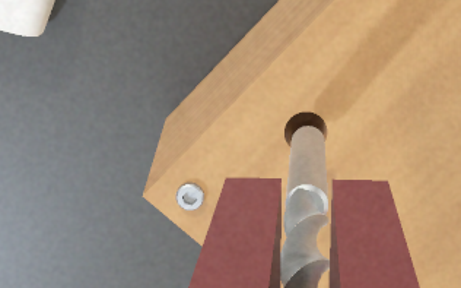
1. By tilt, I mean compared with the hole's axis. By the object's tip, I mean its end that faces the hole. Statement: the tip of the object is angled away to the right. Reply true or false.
true
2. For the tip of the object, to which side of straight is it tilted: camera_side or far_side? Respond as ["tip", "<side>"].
["tip", "far_side"]
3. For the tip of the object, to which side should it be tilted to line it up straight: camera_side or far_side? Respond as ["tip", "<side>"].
["tip", "camera_side"]
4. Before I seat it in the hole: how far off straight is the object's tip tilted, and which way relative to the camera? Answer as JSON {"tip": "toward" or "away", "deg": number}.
{"tip": "away", "deg": 4.6}
